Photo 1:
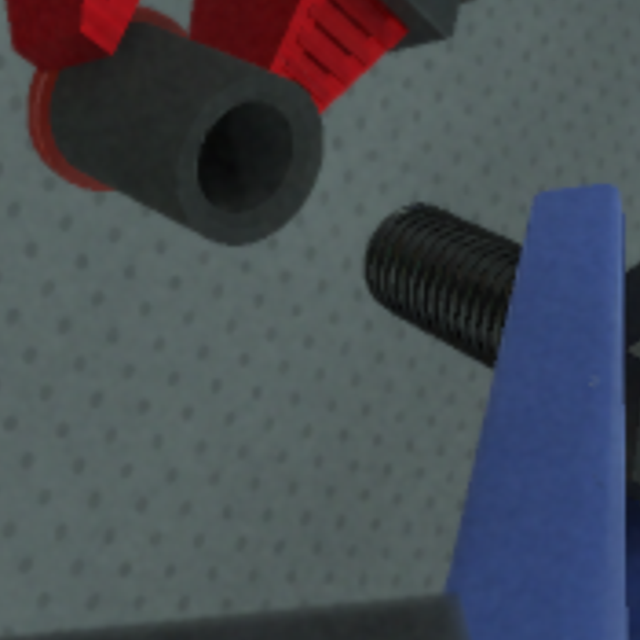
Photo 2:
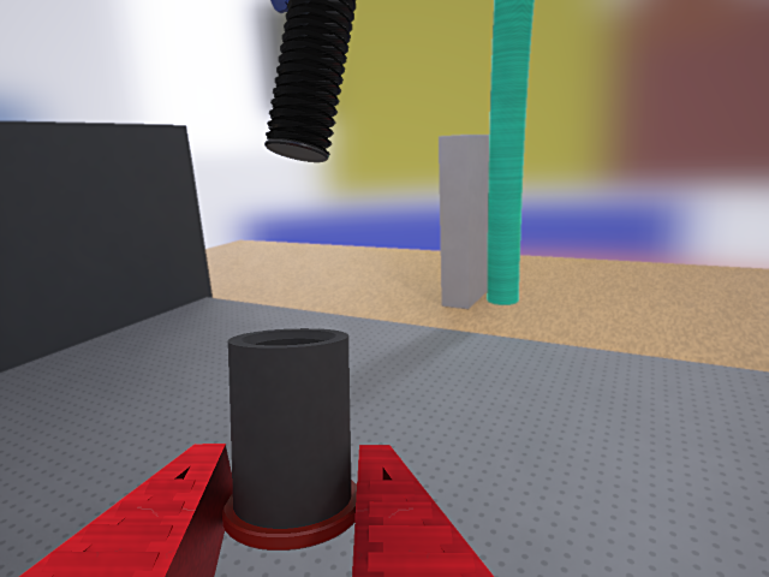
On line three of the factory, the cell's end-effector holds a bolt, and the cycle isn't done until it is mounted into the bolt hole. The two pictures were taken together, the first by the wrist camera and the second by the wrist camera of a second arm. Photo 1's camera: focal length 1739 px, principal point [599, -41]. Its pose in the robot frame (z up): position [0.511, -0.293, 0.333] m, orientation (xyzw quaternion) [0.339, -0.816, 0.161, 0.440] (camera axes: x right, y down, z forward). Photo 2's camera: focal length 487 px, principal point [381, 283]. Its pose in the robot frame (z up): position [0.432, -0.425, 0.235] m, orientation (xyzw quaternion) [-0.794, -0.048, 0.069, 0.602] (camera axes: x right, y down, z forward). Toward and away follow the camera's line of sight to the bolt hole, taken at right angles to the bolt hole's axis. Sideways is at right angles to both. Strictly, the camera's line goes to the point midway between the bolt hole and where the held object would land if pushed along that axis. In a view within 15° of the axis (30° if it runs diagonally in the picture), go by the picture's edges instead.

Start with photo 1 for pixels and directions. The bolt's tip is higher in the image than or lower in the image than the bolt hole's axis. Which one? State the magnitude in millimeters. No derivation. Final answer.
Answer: lower, 2 mm
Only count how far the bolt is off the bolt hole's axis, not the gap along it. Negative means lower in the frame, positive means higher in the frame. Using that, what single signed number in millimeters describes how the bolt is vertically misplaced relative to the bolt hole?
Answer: -2 mm
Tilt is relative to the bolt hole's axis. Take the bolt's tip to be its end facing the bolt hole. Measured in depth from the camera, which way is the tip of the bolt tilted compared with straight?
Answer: Away from the camera
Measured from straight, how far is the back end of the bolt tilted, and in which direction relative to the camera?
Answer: 11°, toward the camera
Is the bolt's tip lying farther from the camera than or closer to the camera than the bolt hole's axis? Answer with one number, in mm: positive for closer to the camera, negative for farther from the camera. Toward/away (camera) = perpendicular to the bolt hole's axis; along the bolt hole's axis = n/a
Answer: +2
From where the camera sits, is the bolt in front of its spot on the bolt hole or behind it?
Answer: in front
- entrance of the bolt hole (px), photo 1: [253, 160]
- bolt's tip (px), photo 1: [410, 257]
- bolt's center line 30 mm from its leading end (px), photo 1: [616, 360]
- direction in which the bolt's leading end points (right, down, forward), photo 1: [-0.59, -0.12, 0.80]
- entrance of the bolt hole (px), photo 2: [289, 337]
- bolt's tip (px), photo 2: [296, 153]
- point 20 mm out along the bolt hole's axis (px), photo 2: [286, 199]
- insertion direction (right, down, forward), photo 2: [0.02, 1.00, 0.05]
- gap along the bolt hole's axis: 27 mm
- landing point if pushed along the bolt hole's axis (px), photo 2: [300, 334]
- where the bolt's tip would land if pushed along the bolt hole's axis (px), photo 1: [232, 172]
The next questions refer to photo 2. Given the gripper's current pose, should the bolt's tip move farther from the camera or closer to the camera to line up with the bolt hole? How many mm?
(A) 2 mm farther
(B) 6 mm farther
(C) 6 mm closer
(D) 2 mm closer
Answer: D
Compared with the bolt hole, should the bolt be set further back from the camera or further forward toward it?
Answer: Further forward
